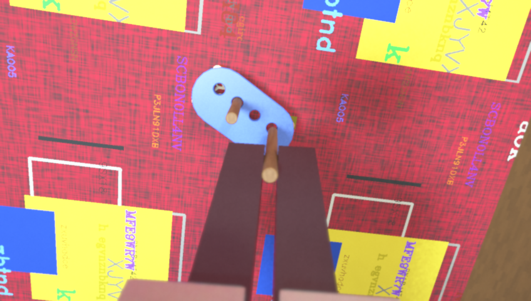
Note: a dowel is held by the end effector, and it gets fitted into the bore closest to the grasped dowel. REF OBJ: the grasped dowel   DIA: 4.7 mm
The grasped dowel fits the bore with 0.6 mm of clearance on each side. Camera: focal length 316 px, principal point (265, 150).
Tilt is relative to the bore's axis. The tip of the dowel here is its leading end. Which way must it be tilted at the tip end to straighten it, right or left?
left
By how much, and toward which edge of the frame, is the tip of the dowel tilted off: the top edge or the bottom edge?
2° toward the bottom edge
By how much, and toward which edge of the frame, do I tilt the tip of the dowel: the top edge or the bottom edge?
2° toward the top edge
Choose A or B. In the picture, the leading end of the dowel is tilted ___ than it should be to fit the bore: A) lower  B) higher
A
